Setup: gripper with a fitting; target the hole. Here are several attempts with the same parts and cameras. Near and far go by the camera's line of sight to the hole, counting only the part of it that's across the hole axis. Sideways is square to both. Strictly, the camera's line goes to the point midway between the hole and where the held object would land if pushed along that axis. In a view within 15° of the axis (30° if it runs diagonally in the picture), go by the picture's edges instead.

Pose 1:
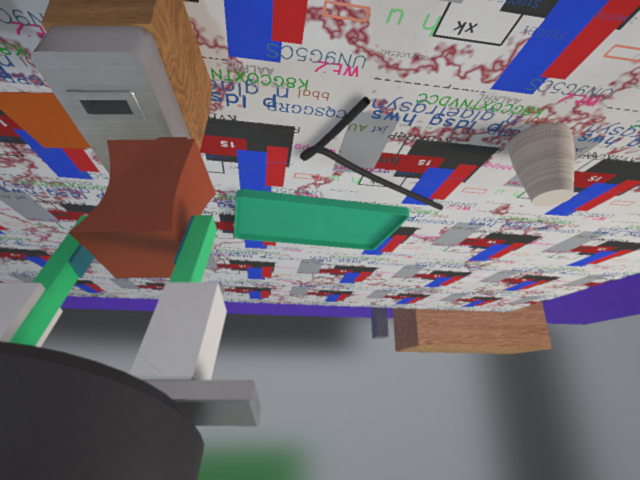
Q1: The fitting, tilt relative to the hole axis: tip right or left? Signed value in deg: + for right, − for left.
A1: -1
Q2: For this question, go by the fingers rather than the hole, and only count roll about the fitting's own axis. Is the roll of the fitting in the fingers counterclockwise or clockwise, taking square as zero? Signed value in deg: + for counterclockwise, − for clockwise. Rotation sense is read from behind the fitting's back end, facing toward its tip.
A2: 0
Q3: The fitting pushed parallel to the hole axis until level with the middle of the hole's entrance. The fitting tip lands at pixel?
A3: (179, 122)

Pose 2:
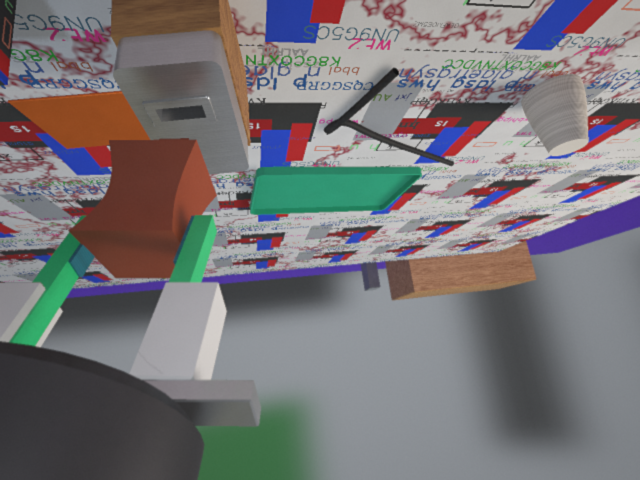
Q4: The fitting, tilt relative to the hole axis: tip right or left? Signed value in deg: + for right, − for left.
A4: 9
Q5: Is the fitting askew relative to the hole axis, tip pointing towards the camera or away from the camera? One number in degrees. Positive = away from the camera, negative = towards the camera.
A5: 4
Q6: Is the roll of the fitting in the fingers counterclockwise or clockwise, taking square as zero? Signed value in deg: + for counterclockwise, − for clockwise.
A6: 0
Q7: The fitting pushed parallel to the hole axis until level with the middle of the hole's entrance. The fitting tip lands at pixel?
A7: (177, 119)

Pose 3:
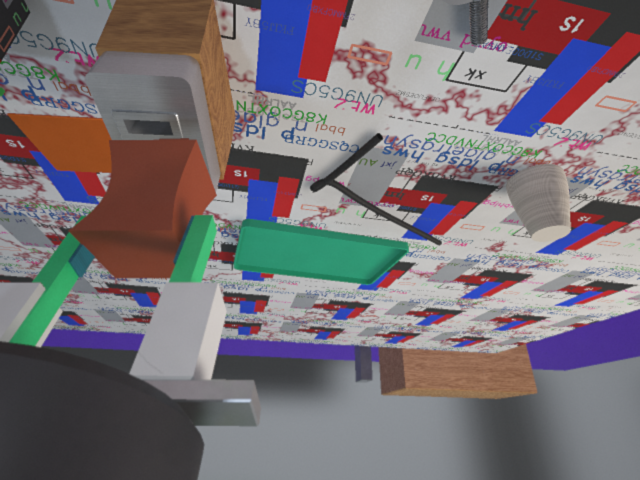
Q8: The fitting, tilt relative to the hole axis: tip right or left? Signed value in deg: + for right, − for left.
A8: -3
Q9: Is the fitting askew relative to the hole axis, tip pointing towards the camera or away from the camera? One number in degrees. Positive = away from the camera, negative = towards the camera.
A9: -5
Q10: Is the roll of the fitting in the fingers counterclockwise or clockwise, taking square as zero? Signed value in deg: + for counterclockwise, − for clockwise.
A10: 0
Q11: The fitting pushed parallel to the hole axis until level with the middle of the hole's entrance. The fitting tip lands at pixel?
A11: (181, 128)

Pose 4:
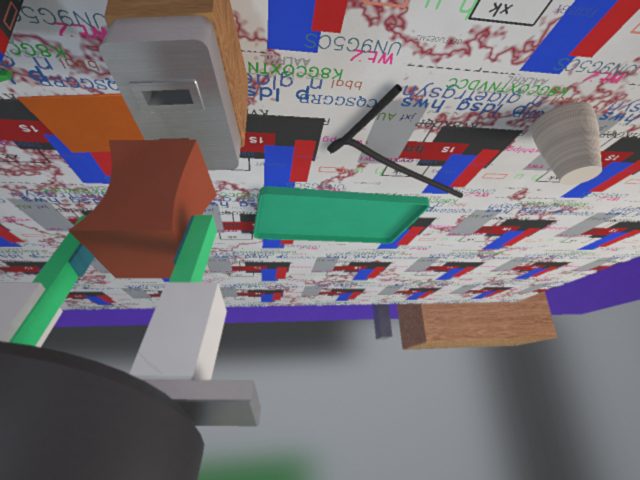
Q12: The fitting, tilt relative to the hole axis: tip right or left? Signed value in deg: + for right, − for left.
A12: 3
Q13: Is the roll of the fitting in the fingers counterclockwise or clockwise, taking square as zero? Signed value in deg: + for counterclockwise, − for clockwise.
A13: 0
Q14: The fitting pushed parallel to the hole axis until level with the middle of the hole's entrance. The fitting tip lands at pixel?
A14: (182, 116)

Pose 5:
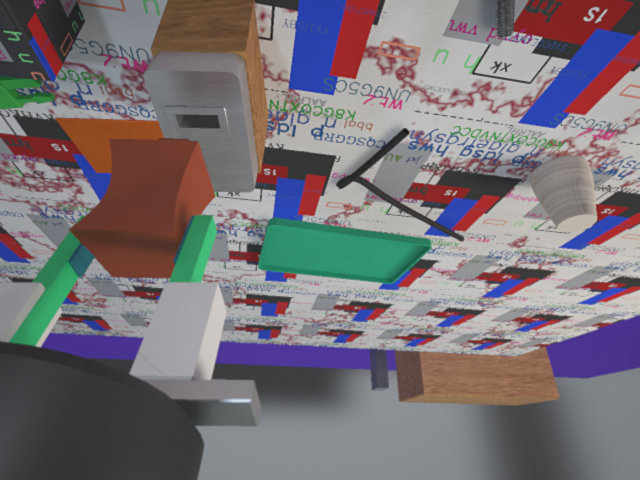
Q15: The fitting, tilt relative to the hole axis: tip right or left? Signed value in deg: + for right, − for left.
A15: -3
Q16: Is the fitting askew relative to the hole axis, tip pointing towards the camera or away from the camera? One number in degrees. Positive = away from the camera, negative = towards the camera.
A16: -6
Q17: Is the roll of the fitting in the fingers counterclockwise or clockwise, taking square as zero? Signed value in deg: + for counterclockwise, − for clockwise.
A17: -2
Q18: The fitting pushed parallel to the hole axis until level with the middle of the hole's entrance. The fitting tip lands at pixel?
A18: (187, 112)

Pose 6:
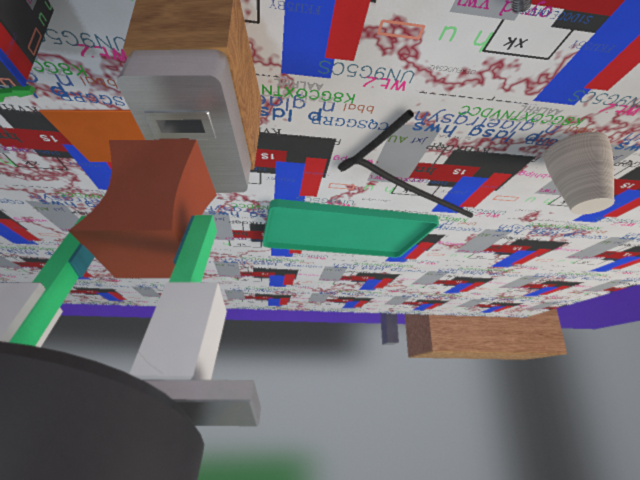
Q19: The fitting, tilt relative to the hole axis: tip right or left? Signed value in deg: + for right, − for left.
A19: 0
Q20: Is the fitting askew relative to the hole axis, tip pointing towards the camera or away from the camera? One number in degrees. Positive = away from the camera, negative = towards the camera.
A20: 0
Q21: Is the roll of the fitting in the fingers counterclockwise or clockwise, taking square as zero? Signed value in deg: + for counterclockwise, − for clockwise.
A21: 0
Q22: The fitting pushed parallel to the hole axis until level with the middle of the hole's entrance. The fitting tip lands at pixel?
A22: (180, 126)

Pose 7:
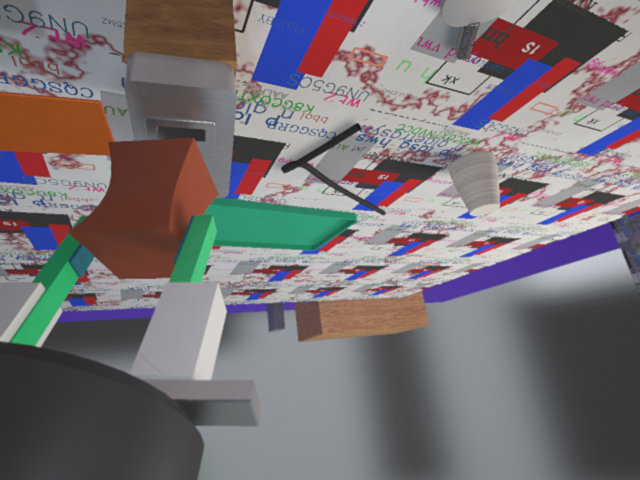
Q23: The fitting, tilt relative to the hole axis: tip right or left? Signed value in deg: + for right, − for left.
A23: 11
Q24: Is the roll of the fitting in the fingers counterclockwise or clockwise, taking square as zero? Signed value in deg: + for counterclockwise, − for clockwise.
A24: 3
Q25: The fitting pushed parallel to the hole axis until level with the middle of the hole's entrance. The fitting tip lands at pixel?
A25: (176, 134)

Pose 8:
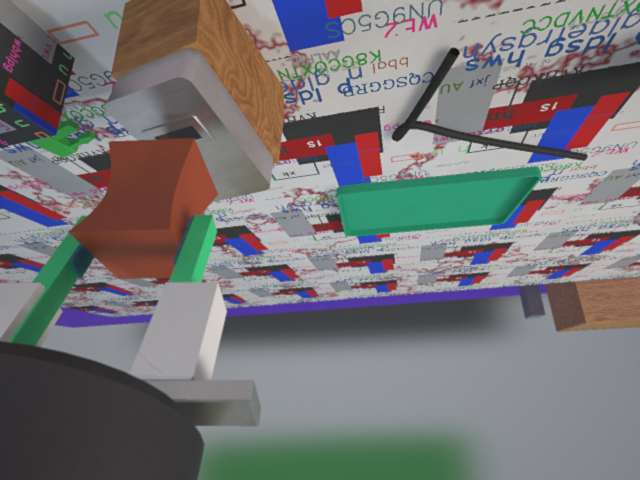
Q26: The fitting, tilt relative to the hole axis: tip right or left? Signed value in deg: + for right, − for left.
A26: 0
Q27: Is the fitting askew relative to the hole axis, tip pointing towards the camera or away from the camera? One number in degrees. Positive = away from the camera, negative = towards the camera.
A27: 3
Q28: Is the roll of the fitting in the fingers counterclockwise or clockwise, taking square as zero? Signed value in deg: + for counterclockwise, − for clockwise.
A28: 2
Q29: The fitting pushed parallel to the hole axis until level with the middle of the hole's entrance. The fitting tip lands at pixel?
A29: (177, 137)
